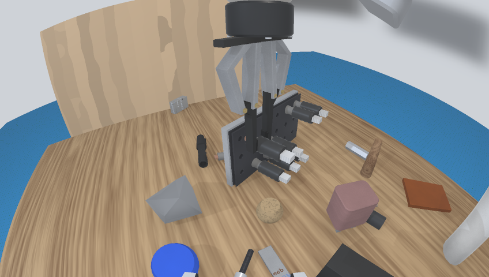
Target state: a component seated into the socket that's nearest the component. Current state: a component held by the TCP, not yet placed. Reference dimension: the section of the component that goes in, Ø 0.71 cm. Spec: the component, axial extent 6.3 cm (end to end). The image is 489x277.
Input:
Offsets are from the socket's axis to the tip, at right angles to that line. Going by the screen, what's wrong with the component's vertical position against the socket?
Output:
It's high
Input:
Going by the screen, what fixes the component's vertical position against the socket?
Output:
Bring it lower
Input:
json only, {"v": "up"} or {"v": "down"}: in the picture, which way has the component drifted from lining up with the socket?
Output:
{"v": "up"}
